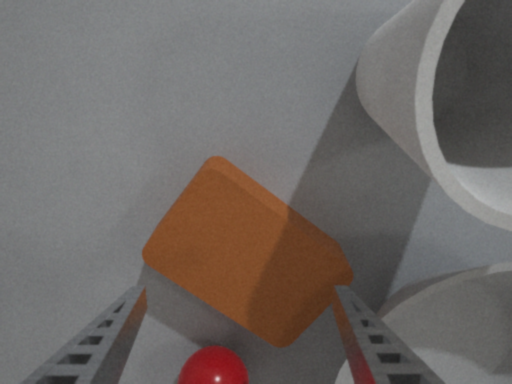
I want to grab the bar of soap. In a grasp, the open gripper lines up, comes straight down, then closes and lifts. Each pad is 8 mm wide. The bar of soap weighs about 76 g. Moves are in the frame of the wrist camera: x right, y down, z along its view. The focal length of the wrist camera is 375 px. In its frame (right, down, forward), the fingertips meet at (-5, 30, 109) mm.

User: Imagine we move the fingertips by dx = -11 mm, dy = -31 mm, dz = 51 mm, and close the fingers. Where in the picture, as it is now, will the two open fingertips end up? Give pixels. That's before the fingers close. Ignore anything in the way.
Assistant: (154, 191) and (281, 191)

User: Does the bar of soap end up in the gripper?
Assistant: No

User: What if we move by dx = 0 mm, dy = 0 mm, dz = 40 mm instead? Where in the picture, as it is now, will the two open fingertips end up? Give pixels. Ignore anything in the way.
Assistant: (176, 268) and (312, 268)

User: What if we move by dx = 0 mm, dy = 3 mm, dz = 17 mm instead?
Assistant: (161, 290) and (322, 290)
